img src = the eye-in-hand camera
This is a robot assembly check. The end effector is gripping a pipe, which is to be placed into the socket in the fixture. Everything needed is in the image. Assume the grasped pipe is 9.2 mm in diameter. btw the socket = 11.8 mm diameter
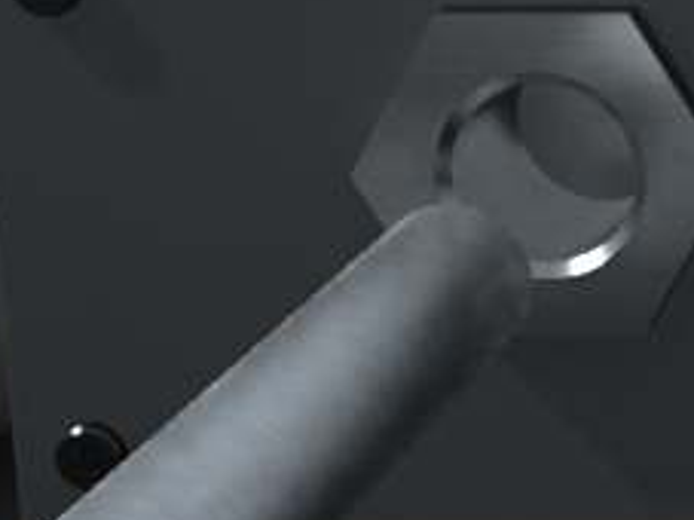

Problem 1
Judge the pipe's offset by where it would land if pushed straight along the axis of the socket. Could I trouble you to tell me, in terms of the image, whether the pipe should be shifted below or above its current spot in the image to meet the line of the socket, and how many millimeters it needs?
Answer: Above, 1 mm
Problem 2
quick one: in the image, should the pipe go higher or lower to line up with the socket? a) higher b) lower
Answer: a
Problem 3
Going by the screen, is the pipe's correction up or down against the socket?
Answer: The correction is up on the screen.
